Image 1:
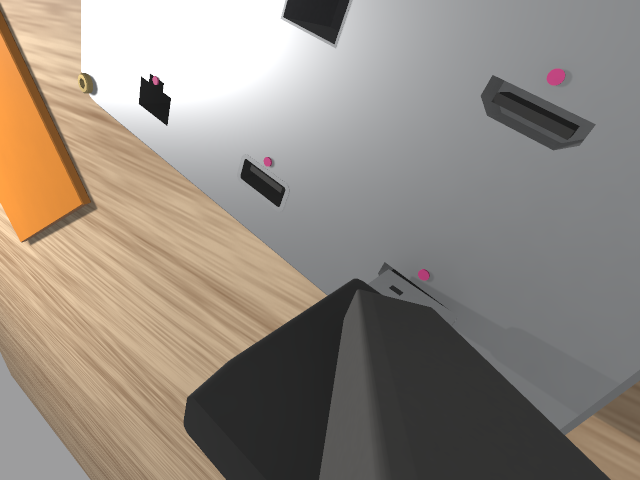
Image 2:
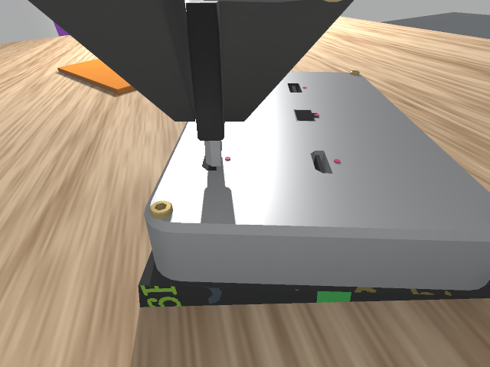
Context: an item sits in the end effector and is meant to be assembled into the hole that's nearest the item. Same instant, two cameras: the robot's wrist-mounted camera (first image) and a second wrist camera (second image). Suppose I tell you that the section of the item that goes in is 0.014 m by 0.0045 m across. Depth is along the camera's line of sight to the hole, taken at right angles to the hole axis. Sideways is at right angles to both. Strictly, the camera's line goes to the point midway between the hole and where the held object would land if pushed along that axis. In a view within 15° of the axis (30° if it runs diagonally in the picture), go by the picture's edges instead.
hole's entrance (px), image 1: [410, 295]
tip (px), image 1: [417, 300]
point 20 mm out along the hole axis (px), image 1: [353, 350]
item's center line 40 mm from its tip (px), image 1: [246, 460]
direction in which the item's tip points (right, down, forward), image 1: [0.61, -0.29, 0.74]
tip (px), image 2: [214, 156]
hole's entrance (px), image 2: [211, 158]
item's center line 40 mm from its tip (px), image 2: [203, 8]
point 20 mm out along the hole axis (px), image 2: [207, 96]
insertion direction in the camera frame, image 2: [-0.01, 0.83, 0.56]
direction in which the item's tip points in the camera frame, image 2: [0.01, 0.84, 0.53]
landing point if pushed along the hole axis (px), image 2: [214, 161]
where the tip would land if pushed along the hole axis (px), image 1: [421, 296]
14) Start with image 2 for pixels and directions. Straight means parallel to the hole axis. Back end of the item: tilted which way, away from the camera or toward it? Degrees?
Away from the camera, 2°
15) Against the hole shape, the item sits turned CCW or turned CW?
CCW
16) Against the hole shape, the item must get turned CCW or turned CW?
CW
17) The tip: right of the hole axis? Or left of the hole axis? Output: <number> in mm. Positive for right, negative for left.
+1.0
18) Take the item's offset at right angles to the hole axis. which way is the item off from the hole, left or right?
right
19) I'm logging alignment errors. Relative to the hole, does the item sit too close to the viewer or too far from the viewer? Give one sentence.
It sits too close to the viewer.
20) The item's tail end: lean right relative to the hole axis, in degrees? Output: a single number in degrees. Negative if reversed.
-1
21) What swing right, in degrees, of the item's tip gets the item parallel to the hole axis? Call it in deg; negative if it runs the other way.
-1
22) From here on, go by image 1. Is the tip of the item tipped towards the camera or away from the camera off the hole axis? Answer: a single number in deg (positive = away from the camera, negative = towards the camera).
-1
